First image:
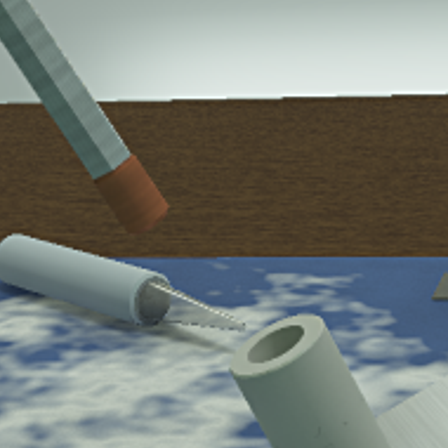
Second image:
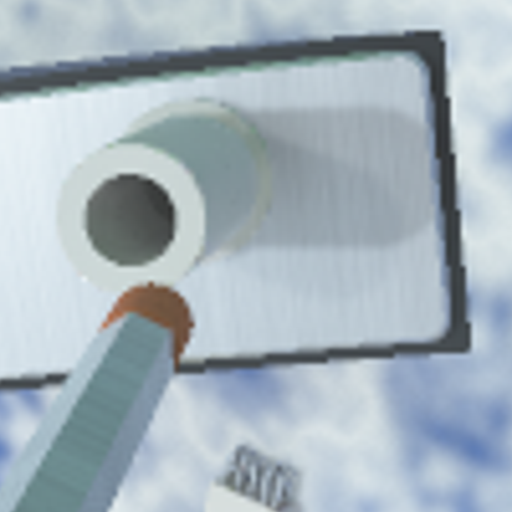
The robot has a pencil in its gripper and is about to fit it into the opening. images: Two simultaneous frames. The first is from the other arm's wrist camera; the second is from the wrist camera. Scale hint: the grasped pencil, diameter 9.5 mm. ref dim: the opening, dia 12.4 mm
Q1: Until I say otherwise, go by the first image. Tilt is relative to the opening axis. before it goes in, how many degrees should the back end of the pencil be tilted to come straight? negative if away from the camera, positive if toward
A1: +4°
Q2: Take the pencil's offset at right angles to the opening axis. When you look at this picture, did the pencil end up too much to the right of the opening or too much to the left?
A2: left
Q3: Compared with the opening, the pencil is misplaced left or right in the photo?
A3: Left
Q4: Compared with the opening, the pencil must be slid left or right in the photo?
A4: Right
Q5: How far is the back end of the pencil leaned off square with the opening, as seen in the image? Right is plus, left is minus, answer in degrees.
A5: -5°
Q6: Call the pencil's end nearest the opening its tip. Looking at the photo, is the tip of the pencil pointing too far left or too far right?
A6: It's pointing too far right.
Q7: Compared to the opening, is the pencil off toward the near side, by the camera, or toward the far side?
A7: Toward the far side, 7.4 mm.
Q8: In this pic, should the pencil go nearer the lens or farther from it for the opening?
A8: Nearer
